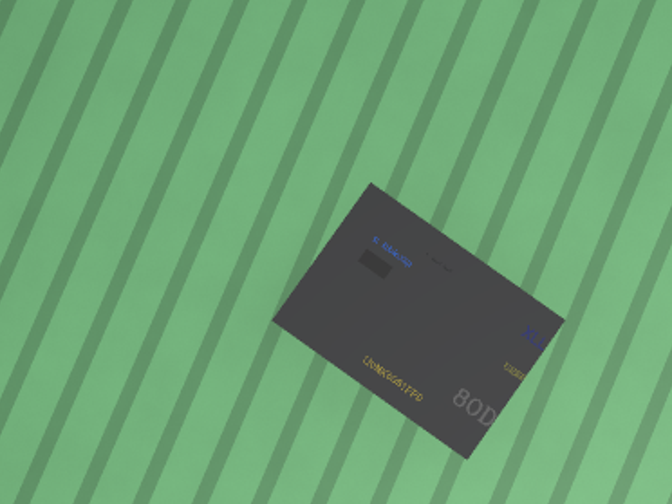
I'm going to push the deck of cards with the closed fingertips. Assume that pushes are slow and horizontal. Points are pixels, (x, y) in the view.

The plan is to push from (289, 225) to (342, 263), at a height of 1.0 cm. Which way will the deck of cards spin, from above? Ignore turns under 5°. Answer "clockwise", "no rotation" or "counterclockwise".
no rotation
